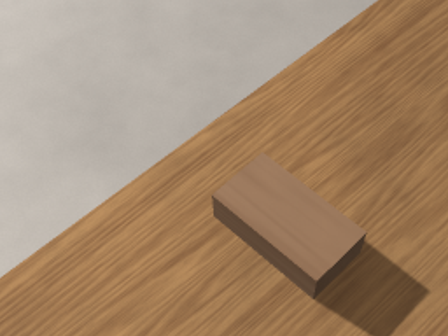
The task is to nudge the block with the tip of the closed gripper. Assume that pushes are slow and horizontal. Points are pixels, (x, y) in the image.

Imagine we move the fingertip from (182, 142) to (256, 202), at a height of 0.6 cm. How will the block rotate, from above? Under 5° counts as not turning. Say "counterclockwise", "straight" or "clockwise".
straight
